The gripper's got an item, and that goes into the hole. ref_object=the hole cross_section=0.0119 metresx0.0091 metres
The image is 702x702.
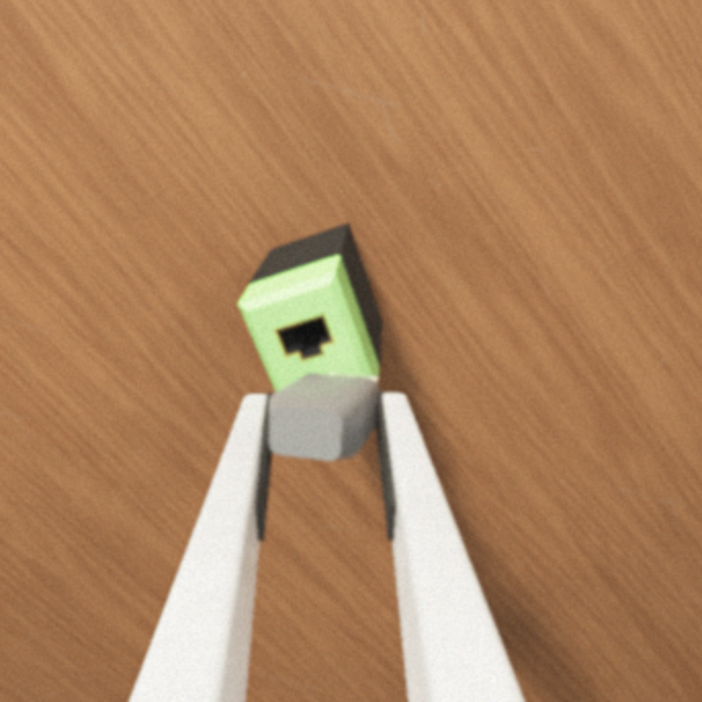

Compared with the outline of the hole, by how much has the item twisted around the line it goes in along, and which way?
Clockwise, 20°.
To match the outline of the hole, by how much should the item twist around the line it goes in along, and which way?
Anticlockwise, 20°.
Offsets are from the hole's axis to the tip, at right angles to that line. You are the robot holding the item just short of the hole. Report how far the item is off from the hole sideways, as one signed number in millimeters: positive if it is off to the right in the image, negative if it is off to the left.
+14 mm
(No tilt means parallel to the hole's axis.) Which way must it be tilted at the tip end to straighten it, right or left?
left
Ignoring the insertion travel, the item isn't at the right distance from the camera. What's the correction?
Bring it closer to the camera.
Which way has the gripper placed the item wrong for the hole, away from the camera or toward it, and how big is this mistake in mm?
Away from the camera, 9 mm.
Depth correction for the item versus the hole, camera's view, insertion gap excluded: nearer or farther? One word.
nearer
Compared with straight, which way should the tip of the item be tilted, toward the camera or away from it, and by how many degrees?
Toward the camera, 13°
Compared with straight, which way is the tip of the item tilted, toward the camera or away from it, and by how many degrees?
Away from the camera, 13°
